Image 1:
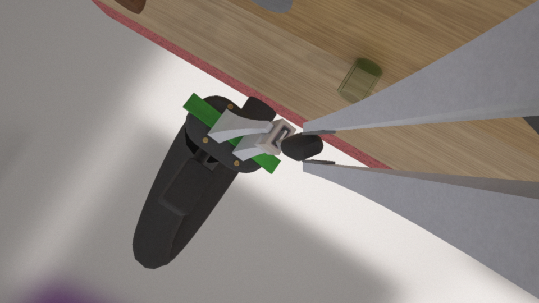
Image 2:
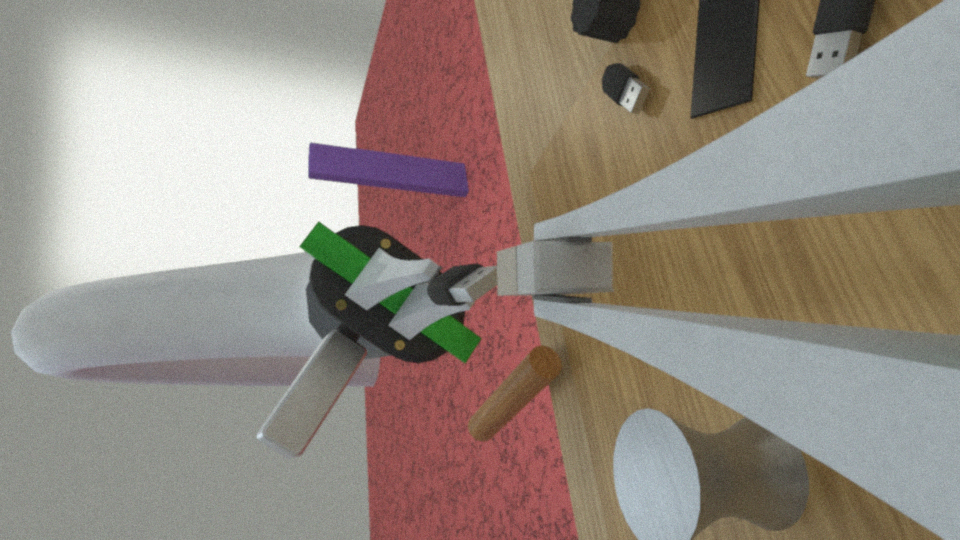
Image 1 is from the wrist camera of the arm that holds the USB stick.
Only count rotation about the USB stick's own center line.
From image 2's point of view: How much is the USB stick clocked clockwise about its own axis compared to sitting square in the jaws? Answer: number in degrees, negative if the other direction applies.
21

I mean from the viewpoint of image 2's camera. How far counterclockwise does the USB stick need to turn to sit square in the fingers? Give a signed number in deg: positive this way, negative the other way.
21

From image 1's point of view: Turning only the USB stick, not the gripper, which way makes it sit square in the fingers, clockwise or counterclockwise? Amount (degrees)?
21° clockwise
